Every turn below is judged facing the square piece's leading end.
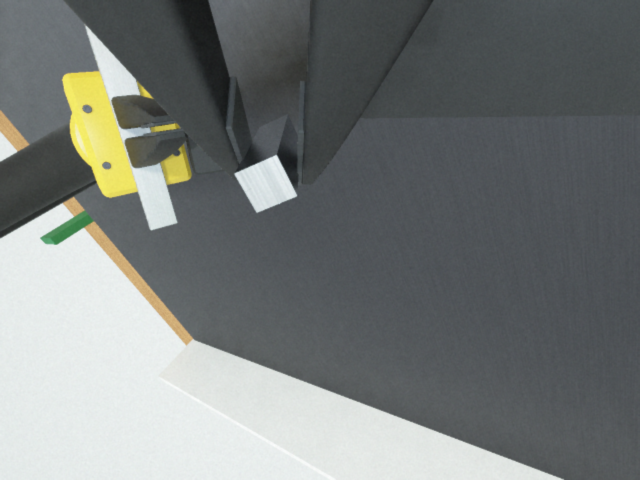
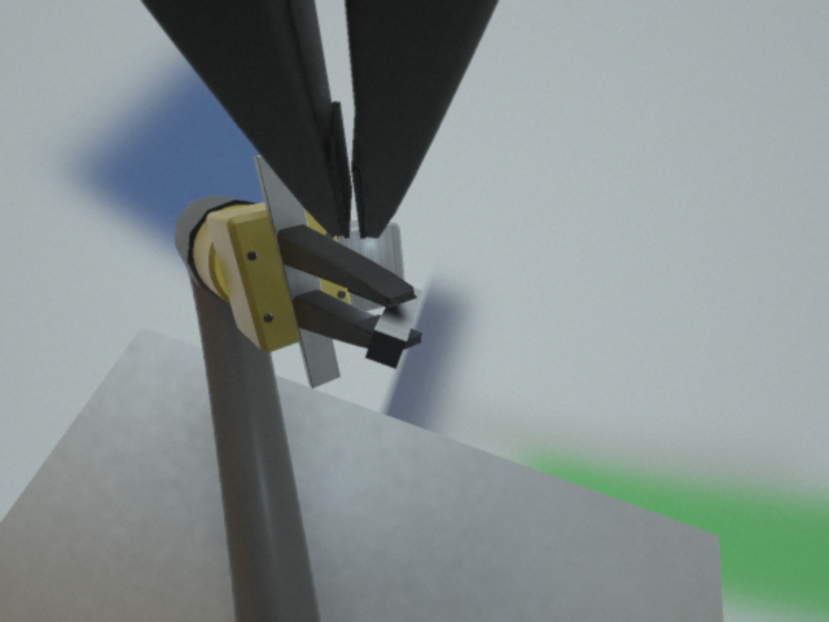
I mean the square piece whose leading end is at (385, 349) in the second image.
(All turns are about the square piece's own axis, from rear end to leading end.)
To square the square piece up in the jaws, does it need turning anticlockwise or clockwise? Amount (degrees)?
27 deg anticlockwise
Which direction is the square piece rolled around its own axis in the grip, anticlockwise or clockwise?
Clockwise
